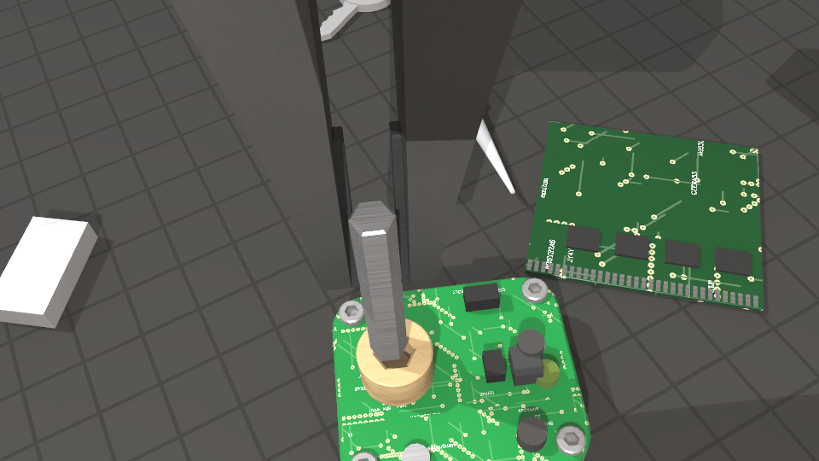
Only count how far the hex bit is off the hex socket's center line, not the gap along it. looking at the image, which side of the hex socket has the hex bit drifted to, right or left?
left
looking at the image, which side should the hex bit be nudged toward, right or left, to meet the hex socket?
right
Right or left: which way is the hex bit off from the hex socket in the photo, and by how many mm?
Left, 1.1 mm
